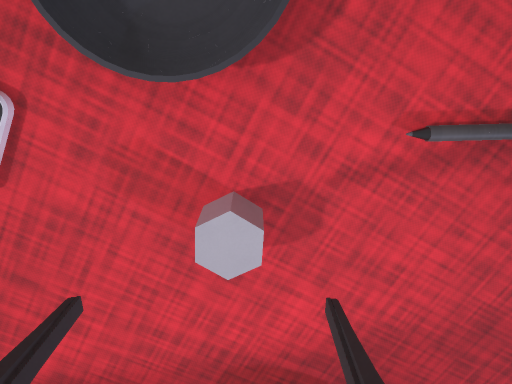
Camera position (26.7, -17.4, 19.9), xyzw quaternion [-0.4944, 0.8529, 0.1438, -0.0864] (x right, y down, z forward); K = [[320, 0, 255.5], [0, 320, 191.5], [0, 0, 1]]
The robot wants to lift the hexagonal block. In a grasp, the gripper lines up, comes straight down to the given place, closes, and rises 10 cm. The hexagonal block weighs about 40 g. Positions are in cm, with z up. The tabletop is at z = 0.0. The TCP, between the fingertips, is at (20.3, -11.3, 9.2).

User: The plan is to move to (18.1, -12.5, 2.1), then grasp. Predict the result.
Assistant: It's held firmly, and lifts cleanly.

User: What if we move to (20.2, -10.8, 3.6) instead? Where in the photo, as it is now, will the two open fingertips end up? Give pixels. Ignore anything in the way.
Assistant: (125, 243) and (297, 244)

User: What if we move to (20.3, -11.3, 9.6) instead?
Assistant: (77, 309) and (327, 310)

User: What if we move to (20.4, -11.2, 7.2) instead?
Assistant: (99, 273) and (311, 275)

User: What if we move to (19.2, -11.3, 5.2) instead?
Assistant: (133, 268) and (318, 269)
